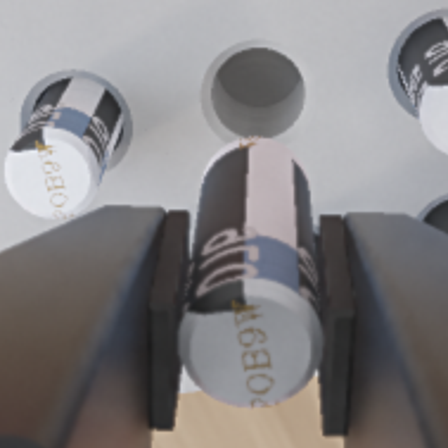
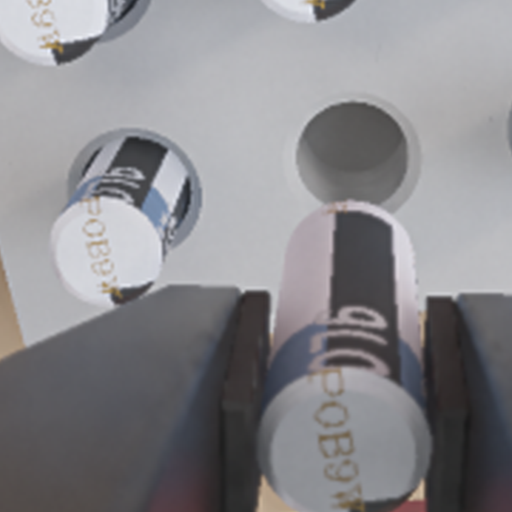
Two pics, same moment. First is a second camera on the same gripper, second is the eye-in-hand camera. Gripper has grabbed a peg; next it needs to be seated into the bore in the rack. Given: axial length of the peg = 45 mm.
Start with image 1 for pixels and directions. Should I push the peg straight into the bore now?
Yes. It's lined up and straight, so guide it straight in.
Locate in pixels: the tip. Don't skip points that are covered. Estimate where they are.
(255, 185)
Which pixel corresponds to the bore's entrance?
(258, 97)
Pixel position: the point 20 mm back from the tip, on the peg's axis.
(253, 247)
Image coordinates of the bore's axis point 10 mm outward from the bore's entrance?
(257, 115)
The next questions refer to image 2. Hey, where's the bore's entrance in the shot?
(352, 160)
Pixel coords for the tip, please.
(349, 259)
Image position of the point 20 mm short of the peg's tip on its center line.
(347, 332)
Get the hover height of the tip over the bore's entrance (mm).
39.5
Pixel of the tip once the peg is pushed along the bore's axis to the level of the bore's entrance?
(352, 157)
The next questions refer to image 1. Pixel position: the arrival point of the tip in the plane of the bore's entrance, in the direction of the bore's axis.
(258, 100)
